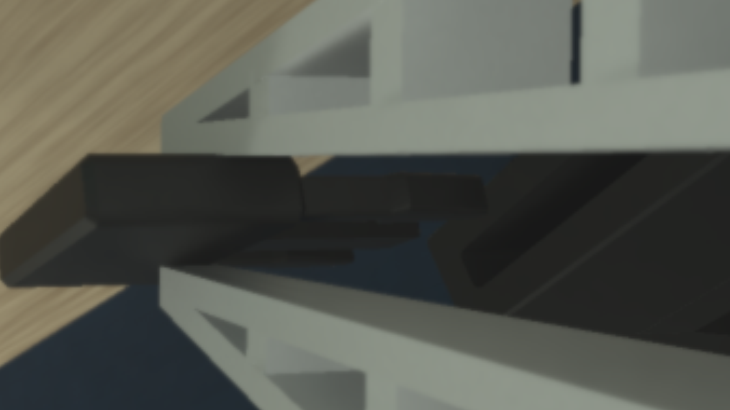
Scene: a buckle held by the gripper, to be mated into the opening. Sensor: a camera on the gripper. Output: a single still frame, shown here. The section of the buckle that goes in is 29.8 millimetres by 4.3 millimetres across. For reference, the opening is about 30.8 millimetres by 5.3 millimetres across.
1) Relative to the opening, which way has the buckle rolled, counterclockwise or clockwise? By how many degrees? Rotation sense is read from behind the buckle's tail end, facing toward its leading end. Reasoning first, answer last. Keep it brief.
Across its leading end, its midline runs from (400, 207) to (407, 242)
Matched to the opening, that would run from (397, 209) to (411, 240)
So it's rolled about 18° clockwise
Answer: Clockwise, 18°
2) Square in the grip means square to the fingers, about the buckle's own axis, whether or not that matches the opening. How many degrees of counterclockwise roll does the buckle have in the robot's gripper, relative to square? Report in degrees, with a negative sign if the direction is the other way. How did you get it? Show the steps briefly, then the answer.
Across its leading end, its midline runs from (400, 207) to (407, 242)
Square in the fingers, that would run from (404, 206) to (403, 243)
So it's rolled about 18° counterclockwise
Answer: +18
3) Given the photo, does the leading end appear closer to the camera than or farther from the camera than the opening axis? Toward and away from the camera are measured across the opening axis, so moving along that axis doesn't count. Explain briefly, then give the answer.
Leading end at (404, 224), opening at (551, 202)
Gap along the axis ≈ 10.5 mm
Pushed straight in, it lands at (482, 223)
Its miss has a component of 69.4 px farther from the camera
Scale that way ≈ 6.73 px/mm
Offset = 69.4 / 6.73 = 10.3 mm
Answer: Farther
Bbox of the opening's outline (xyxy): [458, 92, 671, 291]
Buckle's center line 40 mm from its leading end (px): (78, 228)
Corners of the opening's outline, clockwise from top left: (458, 253), (643, 92), (671, 136), (476, 291)
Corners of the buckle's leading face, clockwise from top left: (335, 233), (481, 173), (489, 213), (341, 266)
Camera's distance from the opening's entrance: 13.0 cm
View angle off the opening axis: 47°
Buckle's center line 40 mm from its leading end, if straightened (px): (78, 228)
